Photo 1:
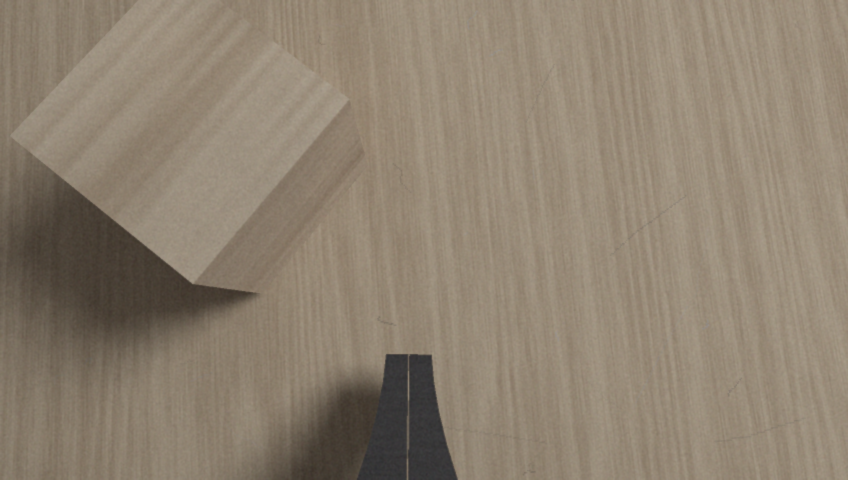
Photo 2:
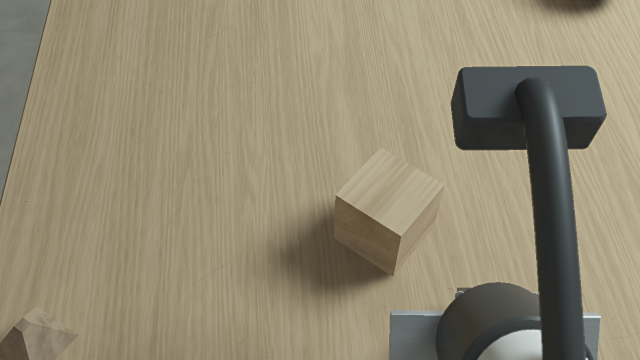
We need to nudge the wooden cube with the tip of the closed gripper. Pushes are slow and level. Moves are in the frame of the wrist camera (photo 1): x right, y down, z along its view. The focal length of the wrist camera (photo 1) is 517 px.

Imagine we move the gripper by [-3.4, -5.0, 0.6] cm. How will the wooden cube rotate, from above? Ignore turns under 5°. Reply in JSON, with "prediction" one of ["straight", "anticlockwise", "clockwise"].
{"prediction": "anticlockwise"}
